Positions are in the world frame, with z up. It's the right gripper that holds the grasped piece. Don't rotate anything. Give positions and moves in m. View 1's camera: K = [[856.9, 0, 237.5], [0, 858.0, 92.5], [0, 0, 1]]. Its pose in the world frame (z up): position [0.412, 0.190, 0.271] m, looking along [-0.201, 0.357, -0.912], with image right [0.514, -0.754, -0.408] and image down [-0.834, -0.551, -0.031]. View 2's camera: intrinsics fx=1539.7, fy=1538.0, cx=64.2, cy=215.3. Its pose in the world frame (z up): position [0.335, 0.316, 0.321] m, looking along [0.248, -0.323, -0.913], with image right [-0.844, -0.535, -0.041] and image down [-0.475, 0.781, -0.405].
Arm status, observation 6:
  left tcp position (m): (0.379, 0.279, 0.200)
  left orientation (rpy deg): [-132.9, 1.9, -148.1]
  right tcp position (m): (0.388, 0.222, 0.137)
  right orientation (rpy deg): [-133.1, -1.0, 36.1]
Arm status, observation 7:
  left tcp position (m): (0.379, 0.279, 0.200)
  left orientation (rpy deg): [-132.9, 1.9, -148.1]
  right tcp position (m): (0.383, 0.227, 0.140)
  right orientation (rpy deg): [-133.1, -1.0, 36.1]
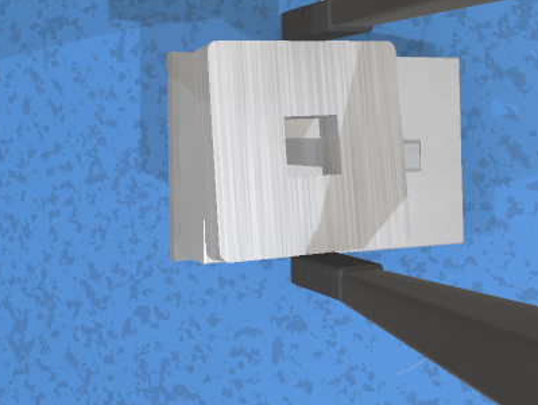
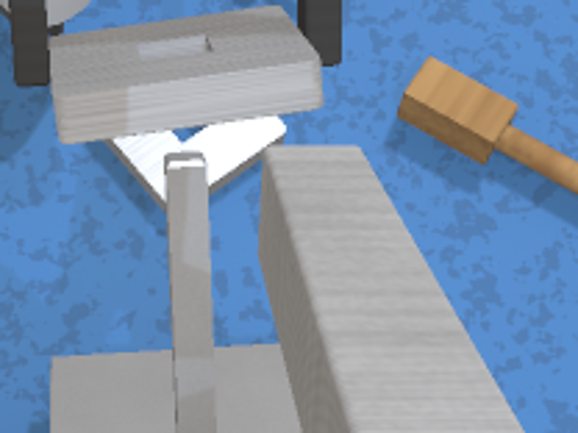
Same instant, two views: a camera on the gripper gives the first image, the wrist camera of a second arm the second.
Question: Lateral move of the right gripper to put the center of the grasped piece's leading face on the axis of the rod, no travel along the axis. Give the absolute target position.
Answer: (0.395, 0.206, 0.114)
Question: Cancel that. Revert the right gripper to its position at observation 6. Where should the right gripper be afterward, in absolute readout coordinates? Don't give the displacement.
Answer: (0.388, 0.222, 0.137)
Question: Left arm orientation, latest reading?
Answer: [-132.9, 1.9, -148.1]
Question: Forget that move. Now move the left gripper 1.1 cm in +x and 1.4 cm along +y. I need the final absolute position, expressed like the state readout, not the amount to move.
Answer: (0.390, 0.293, 0.200)
